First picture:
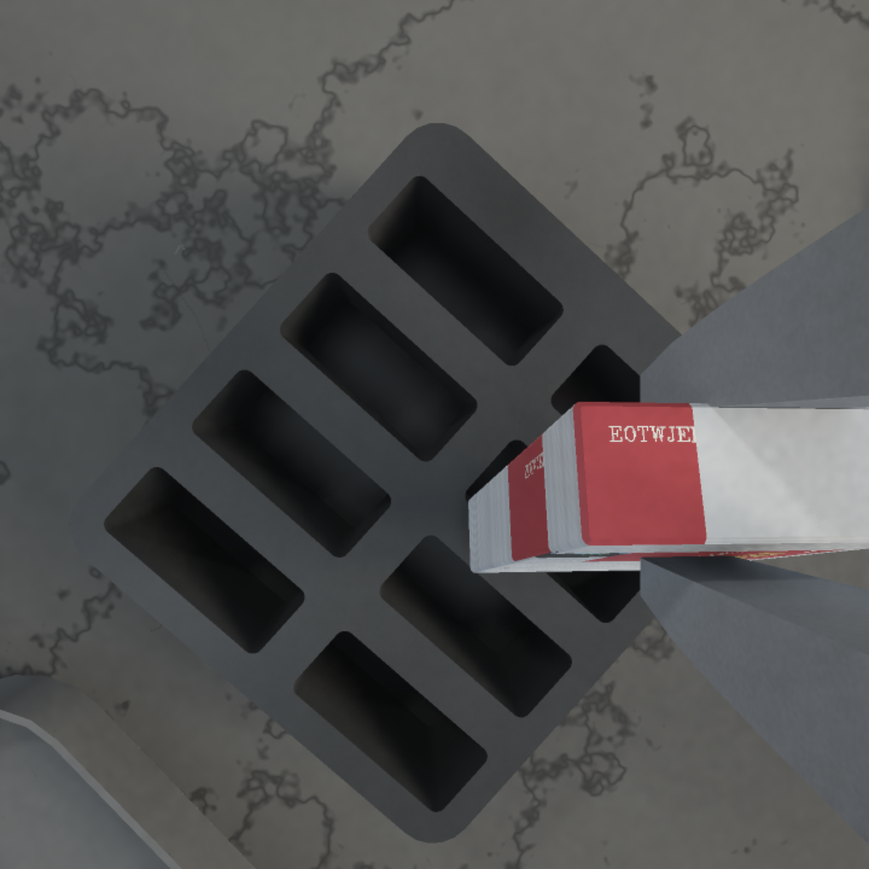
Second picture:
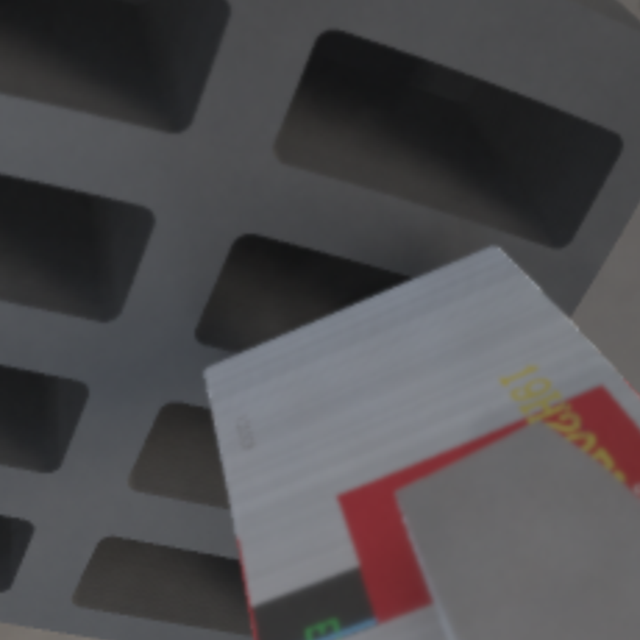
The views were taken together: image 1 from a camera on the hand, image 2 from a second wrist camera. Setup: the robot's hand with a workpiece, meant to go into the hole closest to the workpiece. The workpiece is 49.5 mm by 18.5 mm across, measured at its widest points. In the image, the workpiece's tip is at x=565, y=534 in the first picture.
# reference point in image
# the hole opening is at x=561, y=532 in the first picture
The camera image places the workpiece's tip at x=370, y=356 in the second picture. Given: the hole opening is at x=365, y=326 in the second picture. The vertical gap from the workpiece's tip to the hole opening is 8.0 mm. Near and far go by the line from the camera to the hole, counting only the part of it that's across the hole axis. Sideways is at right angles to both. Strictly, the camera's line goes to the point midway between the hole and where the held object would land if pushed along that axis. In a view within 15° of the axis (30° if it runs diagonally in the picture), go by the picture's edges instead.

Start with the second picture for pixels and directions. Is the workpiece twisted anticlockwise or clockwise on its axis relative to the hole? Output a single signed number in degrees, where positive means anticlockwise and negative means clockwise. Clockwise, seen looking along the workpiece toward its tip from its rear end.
42
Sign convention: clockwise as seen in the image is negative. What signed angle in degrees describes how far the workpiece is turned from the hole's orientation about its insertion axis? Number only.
42
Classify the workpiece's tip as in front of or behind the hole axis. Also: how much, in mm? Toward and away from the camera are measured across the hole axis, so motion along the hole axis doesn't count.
0.8 mm in front
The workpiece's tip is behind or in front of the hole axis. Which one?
in front
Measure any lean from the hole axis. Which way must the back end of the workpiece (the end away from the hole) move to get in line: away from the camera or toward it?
Away from the camera
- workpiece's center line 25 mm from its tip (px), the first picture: x=598, y=523
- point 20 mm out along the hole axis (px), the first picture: x=580, y=546
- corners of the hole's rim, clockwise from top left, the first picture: x=515, y=435, x=660, y=566, x=606, y=627, x=460, y=496
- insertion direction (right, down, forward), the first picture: [-0.04, -0.03, 1.00]
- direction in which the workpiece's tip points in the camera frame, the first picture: [-0.11, 0.24, 0.96]
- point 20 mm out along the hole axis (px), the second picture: x=395, y=410
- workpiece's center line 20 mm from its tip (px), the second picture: x=400, y=414
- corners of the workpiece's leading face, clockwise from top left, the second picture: x=208, y=370, x=493, y=248, x=523, y=344, x=248, y=459
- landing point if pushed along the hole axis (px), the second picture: x=358, y=324
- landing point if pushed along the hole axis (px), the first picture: x=558, y=529
